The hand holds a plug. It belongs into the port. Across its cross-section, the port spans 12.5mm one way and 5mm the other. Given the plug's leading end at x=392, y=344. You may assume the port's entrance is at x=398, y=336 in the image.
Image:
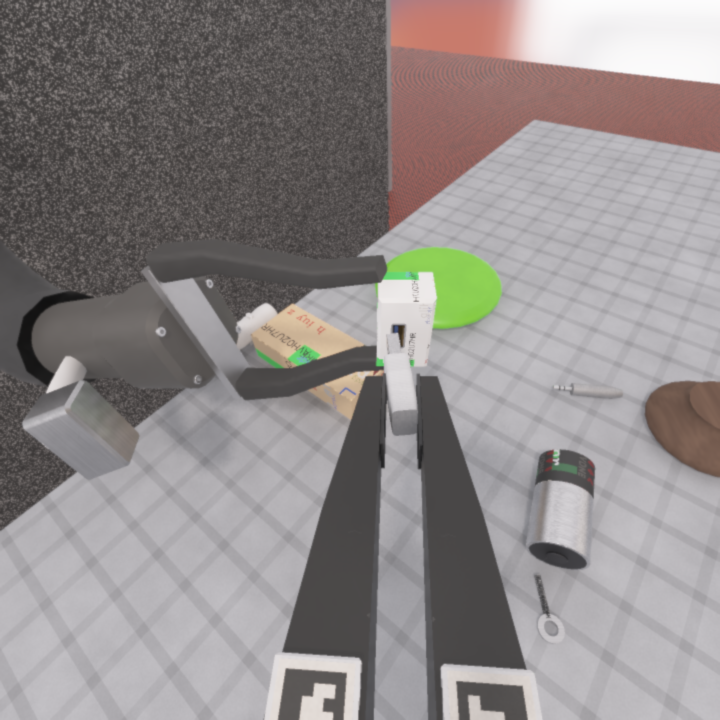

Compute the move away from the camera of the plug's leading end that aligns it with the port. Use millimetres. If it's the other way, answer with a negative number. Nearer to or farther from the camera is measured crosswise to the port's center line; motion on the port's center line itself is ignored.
+5.5

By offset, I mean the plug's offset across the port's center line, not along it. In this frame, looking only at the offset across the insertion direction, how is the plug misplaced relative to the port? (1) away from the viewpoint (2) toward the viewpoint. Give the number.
2

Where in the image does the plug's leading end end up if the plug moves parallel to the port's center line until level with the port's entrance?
x=391, y=326

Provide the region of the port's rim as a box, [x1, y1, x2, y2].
[391, 324, 404, 347]

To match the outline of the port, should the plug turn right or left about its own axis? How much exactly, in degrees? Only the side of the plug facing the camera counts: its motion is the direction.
Right, 3°

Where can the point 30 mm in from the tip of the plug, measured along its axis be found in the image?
x=402, y=404

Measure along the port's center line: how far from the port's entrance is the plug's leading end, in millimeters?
10.7 mm

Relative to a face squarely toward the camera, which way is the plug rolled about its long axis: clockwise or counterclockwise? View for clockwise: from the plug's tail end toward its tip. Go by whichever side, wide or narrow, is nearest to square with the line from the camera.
Clockwise

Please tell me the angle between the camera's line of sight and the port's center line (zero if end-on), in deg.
42°

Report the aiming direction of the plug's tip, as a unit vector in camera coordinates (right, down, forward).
[-0.06, -0.71, 0.70]
